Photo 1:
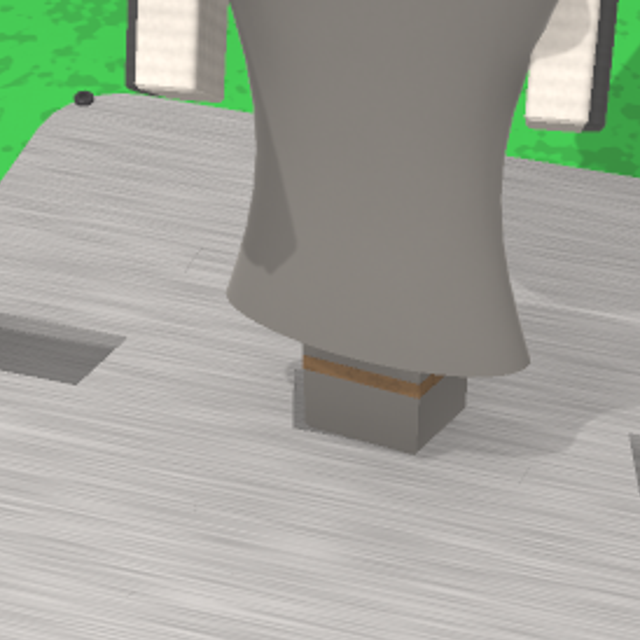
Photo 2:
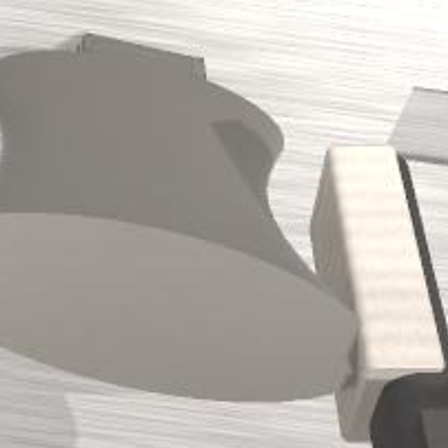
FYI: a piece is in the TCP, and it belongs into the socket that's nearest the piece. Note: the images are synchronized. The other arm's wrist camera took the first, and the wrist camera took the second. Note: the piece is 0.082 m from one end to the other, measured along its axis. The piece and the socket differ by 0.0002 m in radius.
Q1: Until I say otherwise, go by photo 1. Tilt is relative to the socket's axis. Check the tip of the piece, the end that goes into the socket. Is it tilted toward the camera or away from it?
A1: Toward the camera
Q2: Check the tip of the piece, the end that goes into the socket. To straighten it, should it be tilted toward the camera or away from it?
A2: Away from it
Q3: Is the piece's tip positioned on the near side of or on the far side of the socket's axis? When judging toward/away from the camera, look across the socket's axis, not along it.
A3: Near side
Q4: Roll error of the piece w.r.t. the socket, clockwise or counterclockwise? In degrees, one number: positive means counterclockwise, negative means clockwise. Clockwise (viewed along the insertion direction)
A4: -5
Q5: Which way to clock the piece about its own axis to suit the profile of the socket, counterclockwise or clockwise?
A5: Counterclockwise
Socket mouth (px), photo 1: (361, 411)
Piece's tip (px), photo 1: (374, 416)
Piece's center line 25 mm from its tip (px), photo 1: (375, 296)
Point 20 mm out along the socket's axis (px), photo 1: (359, 320)
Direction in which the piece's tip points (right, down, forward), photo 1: [-0.04, 0.67, 0.75]
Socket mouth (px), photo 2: (143, 86)
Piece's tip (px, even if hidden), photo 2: (130, 77)
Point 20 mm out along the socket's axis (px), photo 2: (148, 118)
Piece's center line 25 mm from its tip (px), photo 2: (132, 124)
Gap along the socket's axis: 1.0 mm
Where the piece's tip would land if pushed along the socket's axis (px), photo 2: (130, 76)
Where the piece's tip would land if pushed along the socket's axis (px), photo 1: (374, 421)
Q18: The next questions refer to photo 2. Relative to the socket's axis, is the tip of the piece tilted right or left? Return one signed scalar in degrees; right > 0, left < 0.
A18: +1
